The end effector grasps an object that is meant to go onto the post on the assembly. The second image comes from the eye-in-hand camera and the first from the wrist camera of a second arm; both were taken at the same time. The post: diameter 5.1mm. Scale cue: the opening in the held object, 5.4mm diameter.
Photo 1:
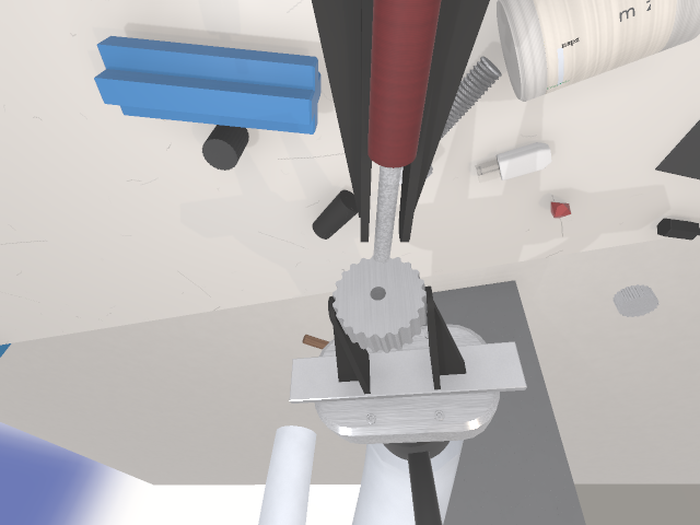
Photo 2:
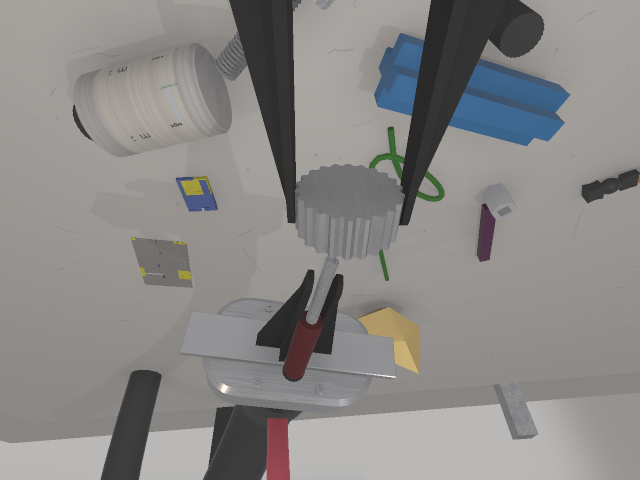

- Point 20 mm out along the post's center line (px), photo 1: [377, 293]
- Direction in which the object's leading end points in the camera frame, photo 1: [-0.20, -0.56, -0.81]
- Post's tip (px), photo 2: [332, 259]
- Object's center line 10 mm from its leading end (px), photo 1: [381, 306]
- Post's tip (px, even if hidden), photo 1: [381, 258]
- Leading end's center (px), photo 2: [346, 226]
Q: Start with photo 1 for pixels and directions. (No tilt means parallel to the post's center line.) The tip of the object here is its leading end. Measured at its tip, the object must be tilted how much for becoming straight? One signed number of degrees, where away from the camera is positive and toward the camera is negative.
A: +5°
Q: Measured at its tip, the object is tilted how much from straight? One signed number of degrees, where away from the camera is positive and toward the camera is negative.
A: -5°
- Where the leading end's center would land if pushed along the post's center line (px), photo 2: [333, 262]
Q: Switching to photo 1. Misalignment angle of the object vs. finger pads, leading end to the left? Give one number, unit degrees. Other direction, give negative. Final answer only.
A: 0
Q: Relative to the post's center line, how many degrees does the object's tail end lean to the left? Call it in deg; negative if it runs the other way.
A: -11
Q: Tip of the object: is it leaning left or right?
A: Left.
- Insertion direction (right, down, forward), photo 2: [-0.22, 0.72, 0.66]
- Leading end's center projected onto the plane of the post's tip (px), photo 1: [381, 262]
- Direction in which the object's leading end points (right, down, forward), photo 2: [-0.02, 0.78, 0.62]
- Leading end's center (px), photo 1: [378, 293]
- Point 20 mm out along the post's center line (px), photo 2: [347, 217]
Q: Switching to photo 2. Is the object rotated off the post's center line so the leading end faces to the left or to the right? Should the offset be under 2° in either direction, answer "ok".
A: Right
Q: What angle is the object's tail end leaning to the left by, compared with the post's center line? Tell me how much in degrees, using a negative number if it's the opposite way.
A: +12
